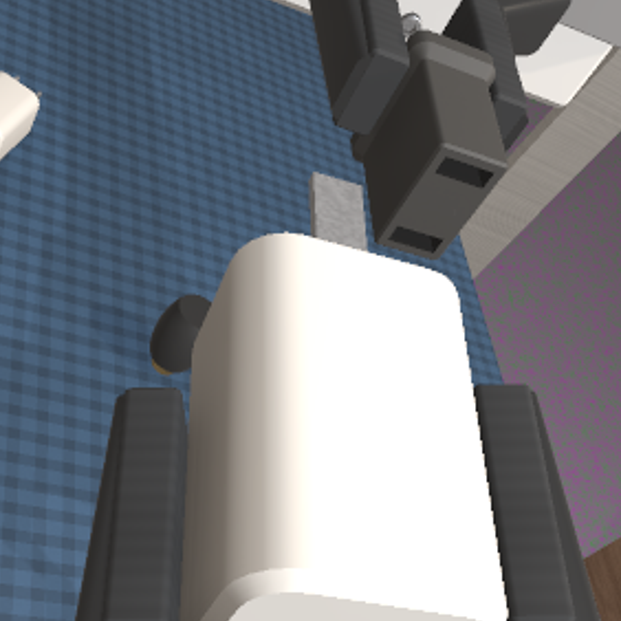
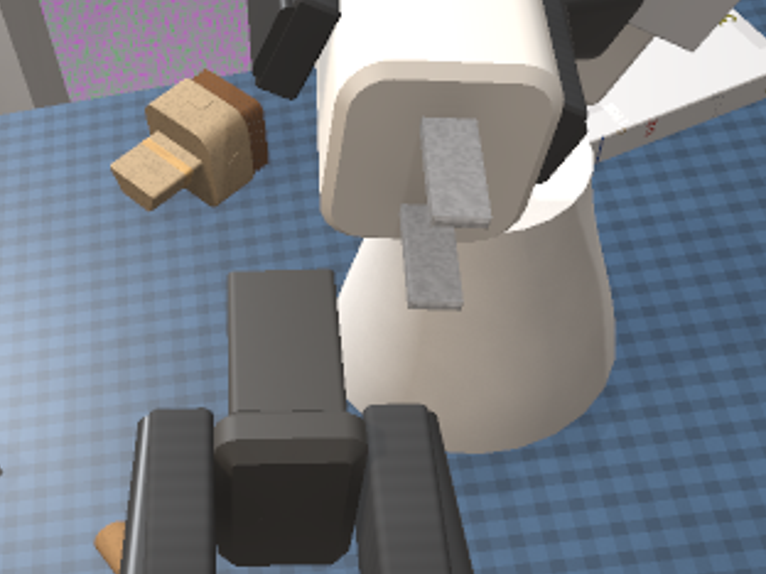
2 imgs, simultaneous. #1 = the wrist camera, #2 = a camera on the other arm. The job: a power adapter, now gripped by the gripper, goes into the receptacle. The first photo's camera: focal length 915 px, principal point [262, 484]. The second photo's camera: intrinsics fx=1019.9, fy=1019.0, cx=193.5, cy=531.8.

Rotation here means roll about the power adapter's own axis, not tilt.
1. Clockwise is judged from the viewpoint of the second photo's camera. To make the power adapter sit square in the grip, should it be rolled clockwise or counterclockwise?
clockwise
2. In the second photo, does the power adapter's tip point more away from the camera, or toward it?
toward
